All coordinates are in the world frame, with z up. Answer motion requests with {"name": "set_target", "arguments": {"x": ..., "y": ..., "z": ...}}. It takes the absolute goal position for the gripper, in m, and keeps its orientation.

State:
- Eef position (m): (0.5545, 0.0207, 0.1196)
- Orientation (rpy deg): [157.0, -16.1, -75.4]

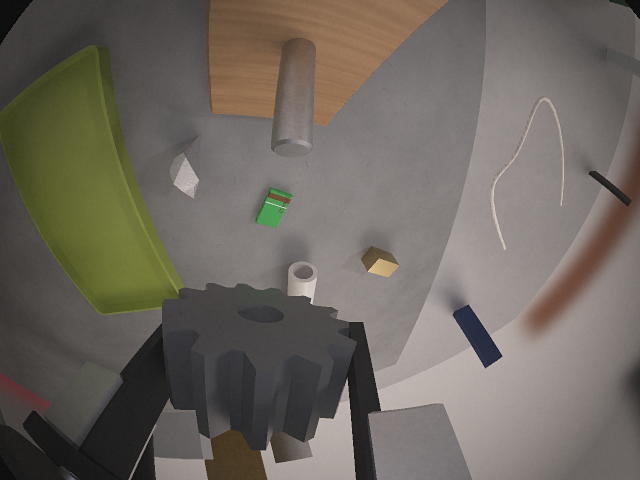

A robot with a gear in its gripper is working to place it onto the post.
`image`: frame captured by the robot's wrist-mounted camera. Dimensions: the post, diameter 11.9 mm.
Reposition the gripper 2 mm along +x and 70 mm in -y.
{"name": "set_target", "arguments": {"x": 0.5565, "y": -0.0493, "z": 0.1196}}
